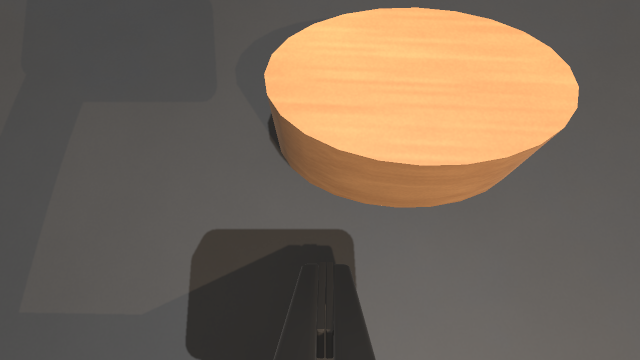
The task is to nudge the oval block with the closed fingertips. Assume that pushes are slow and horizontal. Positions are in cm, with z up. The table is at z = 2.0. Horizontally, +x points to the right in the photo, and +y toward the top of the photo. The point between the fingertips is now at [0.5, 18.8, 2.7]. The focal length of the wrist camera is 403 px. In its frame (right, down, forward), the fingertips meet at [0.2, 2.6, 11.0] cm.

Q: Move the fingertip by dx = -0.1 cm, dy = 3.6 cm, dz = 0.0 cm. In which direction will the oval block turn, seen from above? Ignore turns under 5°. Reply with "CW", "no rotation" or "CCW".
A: CW

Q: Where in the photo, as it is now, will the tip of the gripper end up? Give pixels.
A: [320, 153]
